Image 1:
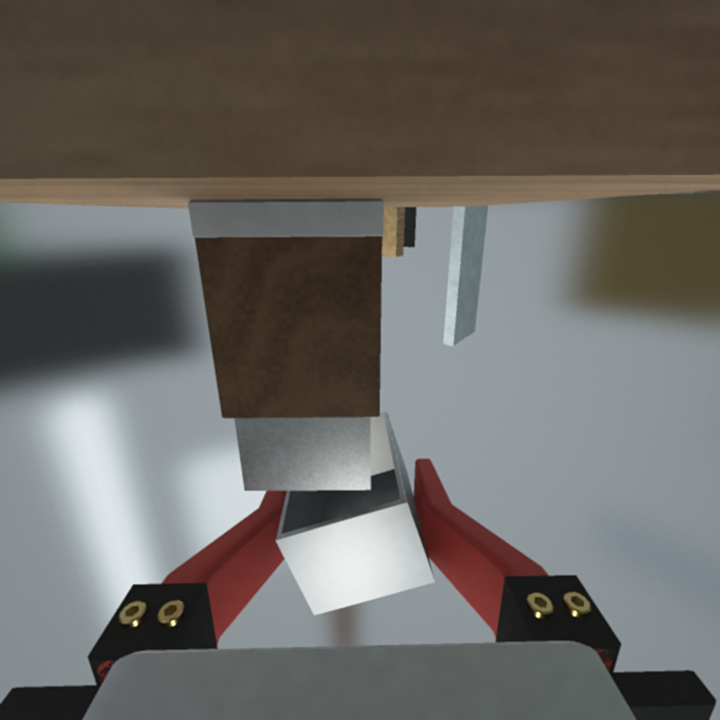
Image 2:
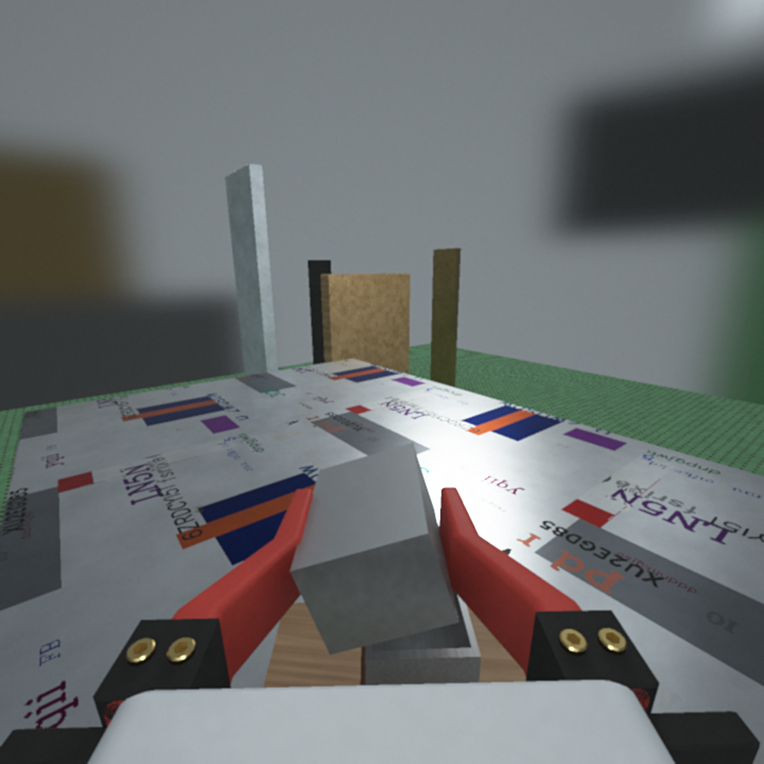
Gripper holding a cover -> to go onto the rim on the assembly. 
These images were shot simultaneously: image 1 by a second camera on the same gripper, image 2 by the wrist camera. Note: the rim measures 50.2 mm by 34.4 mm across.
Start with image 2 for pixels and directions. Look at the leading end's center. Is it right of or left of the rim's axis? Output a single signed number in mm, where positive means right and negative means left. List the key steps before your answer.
Leading end at [391, 569], rim at [414, 593]
Gap along the axis ≈ 9.9 mm
Pushed straight on, it lands at [391, 593]
Its miss has a component of 22.7 px left
Scale that way ≈ 2.82 px/mm
Offset = 22.7 / 2.82 = 8.0 mm
Answer: -8.0
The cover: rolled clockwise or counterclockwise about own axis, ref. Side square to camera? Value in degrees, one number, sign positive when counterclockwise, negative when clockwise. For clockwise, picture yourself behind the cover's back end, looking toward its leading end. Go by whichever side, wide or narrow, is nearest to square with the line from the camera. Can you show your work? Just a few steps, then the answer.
Across its leading end, its midline runs from [339, 583] to [444, 555]
Square to the camera, that would run from [339, 593] to [441, 546]
So it's rolled about 14° clockwise
Answer: -14
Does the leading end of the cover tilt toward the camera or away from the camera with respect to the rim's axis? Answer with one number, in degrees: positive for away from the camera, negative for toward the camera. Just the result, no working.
3
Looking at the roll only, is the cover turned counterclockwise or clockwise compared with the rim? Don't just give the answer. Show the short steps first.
Across its leading end, its midline runs from [339, 583] to [444, 555]
Matched to the rim, that would run from [339, 585] to [444, 554]
So it's rolled about 2° clockwise
Answer: clockwise
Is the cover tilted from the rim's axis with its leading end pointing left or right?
right
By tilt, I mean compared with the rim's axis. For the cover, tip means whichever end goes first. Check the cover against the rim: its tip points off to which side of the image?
Right
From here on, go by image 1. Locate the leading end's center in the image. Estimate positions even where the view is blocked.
[341, 463]
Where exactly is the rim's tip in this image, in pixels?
[316, 439]
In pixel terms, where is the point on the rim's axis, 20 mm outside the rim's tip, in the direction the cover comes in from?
[319, 488]
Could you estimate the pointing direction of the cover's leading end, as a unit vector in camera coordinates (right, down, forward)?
[-0.31, -0.89, -0.32]
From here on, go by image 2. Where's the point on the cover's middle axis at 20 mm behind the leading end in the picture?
[373, 523]
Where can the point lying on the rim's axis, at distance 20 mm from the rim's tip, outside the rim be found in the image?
[415, 545]
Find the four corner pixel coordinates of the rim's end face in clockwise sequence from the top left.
[366, 547], [449, 545], [481, 656], [365, 660]
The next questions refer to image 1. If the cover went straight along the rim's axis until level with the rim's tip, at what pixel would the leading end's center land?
[340, 438]
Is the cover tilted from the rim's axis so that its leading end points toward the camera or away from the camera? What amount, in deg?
3 deg away
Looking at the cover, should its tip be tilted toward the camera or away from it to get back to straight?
toward
